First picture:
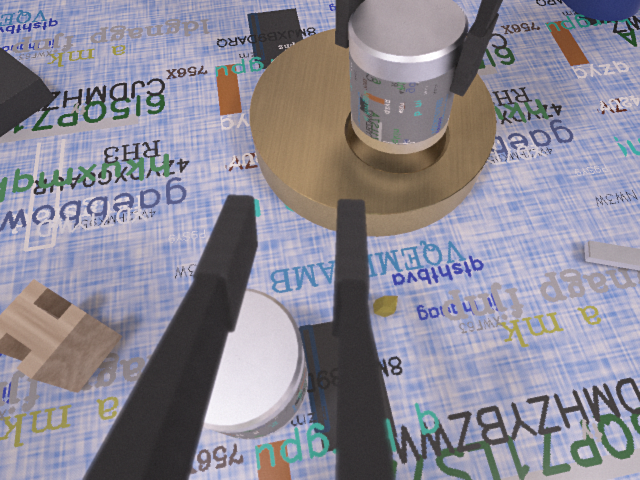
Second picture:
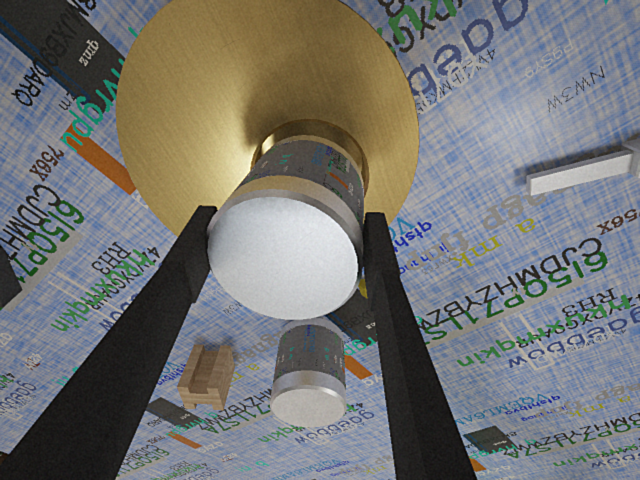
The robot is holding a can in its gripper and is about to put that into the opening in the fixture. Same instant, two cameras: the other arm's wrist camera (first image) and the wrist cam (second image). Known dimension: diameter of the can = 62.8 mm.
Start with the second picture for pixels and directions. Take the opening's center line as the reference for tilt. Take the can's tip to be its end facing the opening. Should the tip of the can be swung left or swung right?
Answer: It should be swung left.
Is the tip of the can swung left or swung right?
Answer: It's swung right.
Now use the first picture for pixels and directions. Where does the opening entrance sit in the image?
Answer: [397, 130]
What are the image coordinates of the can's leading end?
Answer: [398, 119]
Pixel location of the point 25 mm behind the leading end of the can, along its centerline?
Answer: [401, 89]
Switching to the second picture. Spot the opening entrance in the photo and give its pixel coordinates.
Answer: [309, 180]
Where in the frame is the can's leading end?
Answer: [308, 189]
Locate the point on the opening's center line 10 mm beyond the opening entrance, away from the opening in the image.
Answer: [308, 187]
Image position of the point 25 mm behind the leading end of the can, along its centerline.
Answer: [300, 210]
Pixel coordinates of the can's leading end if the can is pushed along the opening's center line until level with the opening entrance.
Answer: [309, 181]
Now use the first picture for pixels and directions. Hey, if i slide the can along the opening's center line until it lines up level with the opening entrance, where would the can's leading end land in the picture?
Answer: [396, 131]
